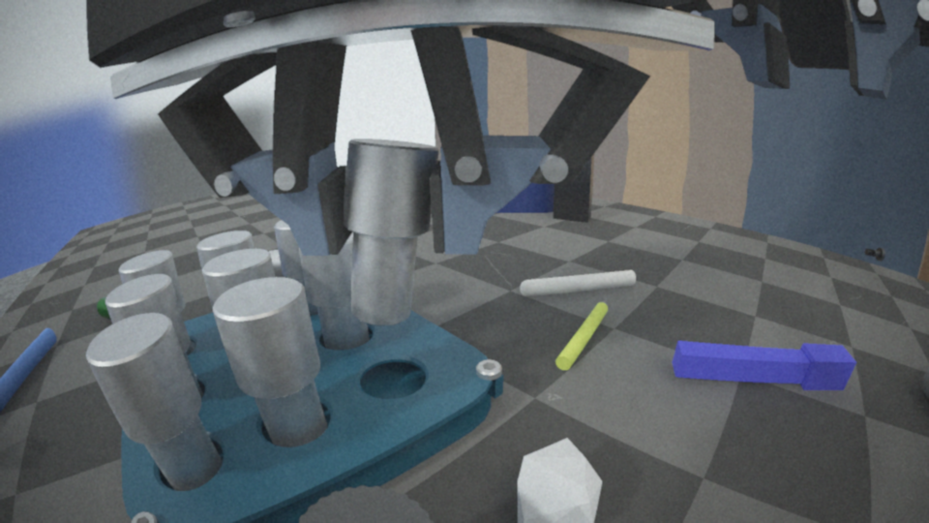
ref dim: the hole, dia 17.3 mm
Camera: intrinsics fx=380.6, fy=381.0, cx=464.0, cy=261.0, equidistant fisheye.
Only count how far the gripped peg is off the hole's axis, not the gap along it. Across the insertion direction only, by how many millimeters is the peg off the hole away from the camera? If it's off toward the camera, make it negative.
+1.5 mm

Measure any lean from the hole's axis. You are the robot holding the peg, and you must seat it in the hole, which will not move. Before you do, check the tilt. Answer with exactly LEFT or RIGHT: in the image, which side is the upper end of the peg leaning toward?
RIGHT

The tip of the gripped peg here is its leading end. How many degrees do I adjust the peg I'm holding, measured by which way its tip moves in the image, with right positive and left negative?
9°

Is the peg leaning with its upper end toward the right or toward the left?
Its upper end is leaning toward the right.

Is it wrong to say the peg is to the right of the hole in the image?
Yes
